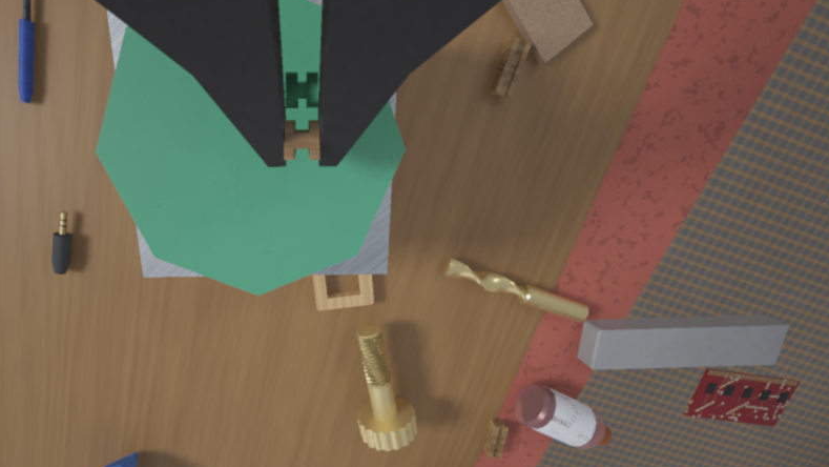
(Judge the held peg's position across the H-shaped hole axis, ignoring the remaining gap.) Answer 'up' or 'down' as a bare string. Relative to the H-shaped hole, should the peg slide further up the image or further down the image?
up
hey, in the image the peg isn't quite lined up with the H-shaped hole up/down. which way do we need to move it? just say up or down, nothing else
up
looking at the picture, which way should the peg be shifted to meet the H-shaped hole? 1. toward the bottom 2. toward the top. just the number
2
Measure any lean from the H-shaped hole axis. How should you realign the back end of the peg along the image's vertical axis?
Tilt it up
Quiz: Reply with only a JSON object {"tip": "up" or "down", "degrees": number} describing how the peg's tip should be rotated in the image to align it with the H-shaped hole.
{"tip": "down", "degrees": 2.9}
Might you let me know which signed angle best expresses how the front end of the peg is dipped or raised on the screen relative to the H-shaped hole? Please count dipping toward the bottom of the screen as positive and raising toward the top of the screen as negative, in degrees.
-2.9°
